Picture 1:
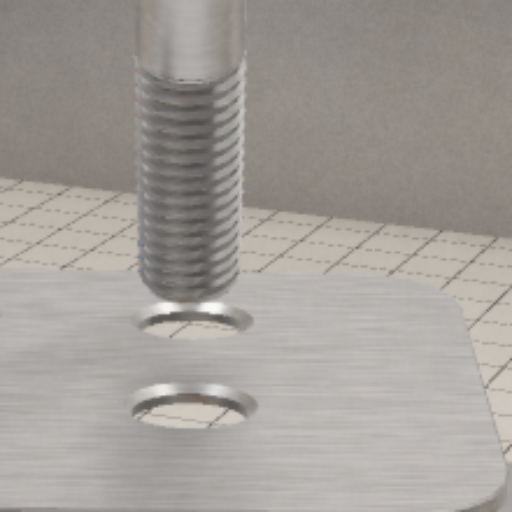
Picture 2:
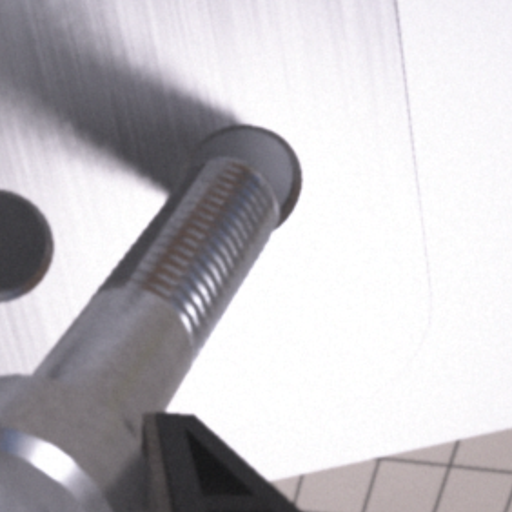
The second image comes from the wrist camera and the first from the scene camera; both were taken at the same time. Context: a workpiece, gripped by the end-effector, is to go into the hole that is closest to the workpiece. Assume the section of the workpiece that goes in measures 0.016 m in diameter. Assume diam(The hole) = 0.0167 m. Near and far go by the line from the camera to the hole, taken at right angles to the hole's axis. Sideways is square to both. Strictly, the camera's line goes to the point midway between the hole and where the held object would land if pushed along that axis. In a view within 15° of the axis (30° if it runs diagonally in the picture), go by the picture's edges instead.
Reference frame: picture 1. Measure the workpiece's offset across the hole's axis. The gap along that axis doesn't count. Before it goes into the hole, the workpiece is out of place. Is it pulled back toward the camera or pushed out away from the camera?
Pulled back

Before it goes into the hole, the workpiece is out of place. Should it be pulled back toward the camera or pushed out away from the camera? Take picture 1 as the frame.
Pushed out

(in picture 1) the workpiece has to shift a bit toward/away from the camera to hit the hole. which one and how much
away, 3 mm

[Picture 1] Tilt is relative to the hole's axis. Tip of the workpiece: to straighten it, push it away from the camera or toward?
Toward
